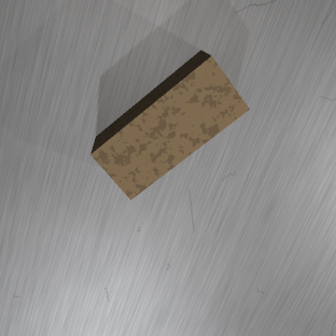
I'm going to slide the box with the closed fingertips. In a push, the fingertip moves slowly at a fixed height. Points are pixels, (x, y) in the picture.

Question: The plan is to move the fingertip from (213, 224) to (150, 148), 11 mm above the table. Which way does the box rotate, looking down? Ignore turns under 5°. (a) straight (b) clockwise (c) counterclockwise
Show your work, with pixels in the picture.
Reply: In the picture, it goes mostly up.
The center of mass is at (166, 124).
The push's line passes left of the center of mass.
Pushing up, left of the center of mass, turns it clockwise.
Answer: b
